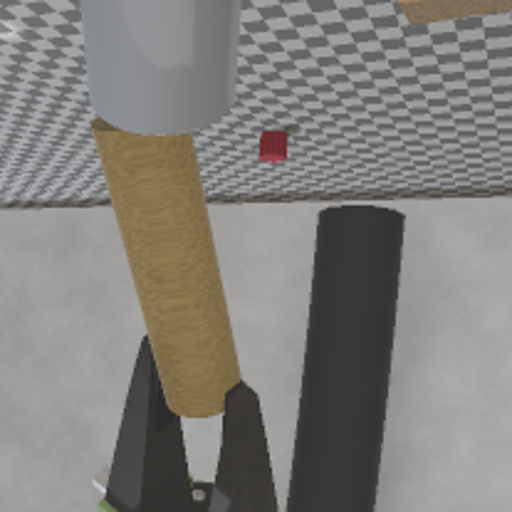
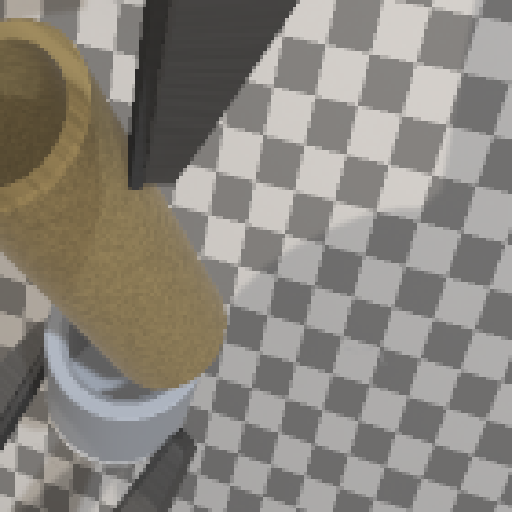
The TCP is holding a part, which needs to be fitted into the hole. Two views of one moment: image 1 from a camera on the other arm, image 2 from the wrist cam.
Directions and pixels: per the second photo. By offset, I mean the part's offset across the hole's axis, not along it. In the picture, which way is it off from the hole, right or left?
right
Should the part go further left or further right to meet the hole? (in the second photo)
left
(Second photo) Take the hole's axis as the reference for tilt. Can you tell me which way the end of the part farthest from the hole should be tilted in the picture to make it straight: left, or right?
Right
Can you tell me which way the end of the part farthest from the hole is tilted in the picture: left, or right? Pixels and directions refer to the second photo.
Left
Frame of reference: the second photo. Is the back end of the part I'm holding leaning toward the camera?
Yes.
